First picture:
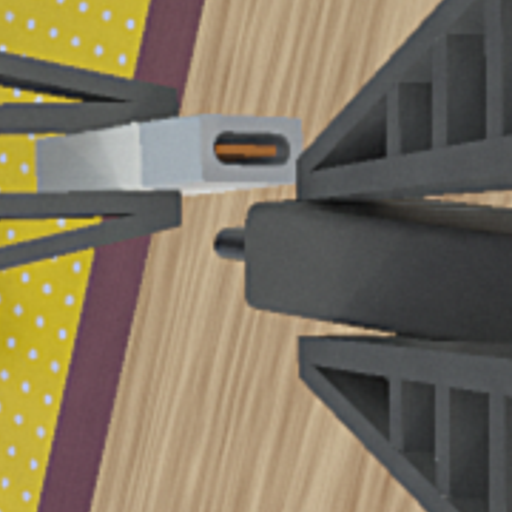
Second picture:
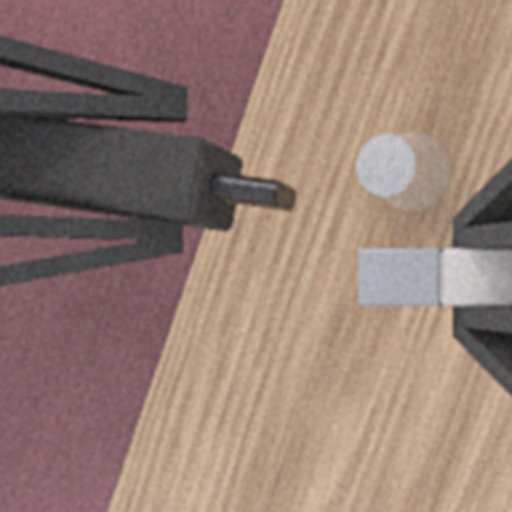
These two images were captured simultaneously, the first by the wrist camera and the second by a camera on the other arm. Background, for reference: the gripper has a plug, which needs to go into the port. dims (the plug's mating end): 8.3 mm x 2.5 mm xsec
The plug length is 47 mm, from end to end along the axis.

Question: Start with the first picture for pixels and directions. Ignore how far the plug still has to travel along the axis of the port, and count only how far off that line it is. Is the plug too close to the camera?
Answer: Yes.
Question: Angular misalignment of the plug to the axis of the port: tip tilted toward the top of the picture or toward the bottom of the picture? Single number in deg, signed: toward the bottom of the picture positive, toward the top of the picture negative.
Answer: -8
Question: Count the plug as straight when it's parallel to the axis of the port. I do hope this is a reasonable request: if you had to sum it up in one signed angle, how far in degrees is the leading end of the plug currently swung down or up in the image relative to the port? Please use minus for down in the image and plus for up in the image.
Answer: +8°
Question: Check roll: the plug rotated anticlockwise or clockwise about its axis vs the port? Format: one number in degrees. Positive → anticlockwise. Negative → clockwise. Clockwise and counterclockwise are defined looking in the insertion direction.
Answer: 4
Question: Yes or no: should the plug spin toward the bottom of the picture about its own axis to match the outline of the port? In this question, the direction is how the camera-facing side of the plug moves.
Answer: No
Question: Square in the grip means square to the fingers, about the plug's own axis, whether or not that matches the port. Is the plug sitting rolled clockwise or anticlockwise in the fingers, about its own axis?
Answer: Anticlockwise
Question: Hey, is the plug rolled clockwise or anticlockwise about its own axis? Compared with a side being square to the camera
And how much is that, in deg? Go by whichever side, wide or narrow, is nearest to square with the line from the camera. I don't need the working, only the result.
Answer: Anticlockwise, 10°
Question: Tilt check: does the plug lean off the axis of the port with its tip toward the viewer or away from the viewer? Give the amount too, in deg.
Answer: Away, 1°
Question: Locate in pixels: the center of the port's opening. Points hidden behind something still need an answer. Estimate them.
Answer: (252, 149)
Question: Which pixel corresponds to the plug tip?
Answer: (251, 240)
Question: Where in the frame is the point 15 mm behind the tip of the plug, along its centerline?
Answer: (383, 259)
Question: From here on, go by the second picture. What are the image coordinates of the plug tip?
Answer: (286, 196)
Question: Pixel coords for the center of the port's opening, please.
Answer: (370, 277)
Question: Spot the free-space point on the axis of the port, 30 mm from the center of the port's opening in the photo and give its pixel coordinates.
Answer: (96, 277)
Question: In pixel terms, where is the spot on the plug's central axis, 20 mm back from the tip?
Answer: (100, 170)
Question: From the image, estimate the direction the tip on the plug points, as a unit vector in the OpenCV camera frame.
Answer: [0.96, 0.14, -0.26]
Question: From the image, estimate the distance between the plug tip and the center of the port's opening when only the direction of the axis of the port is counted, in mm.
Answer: 7 mm
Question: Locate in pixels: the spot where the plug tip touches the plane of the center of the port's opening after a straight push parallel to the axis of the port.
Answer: (355, 195)
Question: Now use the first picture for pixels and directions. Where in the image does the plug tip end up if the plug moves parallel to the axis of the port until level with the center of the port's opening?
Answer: (194, 244)
